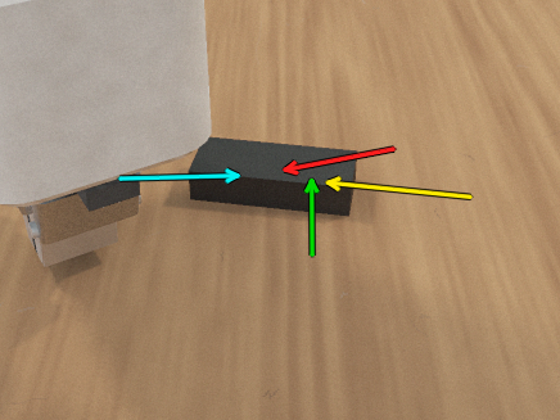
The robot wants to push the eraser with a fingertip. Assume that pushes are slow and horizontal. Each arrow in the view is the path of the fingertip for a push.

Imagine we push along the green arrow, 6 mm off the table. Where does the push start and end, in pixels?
From (312, 254) to (311, 180)

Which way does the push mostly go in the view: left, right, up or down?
up

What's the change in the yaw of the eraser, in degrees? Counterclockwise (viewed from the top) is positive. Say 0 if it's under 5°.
36
